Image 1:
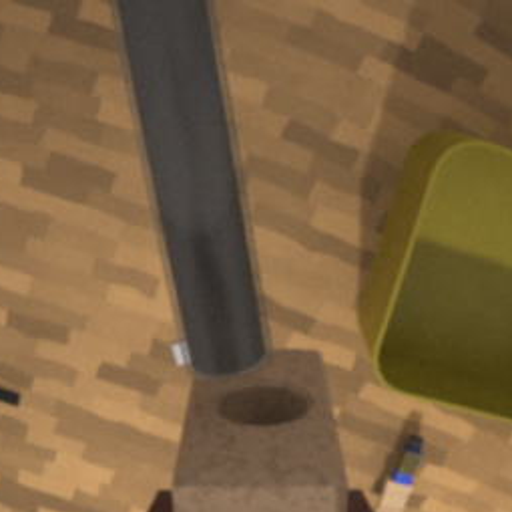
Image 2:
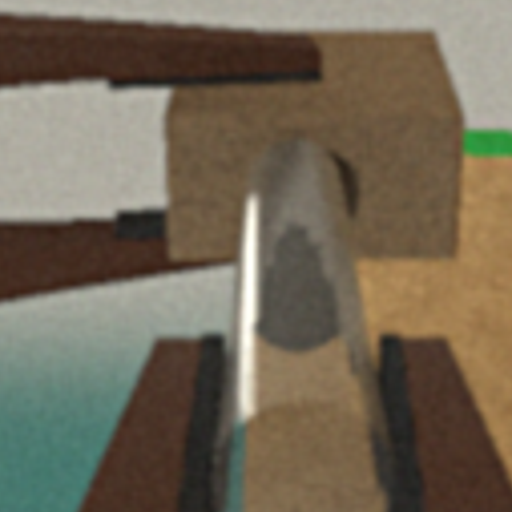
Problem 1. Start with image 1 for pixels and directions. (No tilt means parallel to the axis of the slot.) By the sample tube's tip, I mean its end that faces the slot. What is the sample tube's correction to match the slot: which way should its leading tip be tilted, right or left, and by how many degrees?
Left, 9 degrees

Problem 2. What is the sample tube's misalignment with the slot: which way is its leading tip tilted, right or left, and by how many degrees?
Right, 9 degrees

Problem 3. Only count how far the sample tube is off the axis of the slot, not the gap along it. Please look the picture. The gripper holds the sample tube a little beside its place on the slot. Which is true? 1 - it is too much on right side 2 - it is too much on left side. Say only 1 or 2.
2

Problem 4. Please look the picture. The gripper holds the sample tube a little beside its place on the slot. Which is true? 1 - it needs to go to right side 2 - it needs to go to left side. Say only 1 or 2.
1

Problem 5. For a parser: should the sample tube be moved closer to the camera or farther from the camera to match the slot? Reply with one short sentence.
It should be moved farther from the camera.
